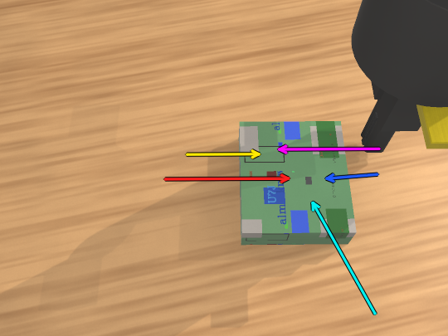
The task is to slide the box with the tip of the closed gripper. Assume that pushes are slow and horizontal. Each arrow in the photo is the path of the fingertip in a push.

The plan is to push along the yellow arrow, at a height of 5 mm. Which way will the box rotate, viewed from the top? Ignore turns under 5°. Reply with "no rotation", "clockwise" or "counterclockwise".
clockwise
